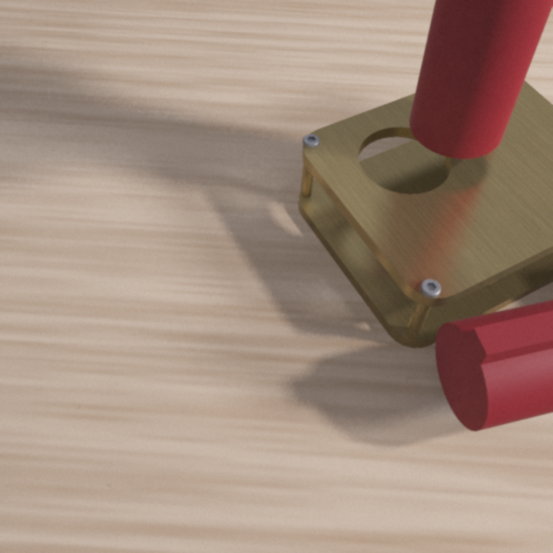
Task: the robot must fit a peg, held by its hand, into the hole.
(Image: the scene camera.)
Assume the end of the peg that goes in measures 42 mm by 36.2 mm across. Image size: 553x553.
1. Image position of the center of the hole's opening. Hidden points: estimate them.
[404, 159]
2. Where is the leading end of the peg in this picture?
[455, 125]
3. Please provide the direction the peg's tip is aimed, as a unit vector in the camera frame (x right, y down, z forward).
[0.00, 0.58, 0.82]
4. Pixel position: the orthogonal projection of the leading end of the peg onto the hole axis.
[409, 142]
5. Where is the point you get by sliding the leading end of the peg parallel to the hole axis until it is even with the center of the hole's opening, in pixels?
[450, 142]
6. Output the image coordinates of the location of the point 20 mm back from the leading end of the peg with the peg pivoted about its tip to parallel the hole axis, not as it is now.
[469, 84]
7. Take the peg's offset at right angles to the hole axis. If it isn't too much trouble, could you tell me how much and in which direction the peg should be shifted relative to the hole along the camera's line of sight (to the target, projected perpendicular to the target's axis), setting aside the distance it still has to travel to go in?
15.5 mm toward the camera
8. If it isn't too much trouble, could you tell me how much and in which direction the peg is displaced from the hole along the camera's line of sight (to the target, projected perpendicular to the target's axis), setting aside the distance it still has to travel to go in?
15.5 mm away from the camera
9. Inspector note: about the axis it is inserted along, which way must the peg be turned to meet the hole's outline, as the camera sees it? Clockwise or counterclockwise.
clockwise
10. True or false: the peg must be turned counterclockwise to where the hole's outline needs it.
False
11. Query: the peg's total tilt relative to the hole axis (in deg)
2 degrees
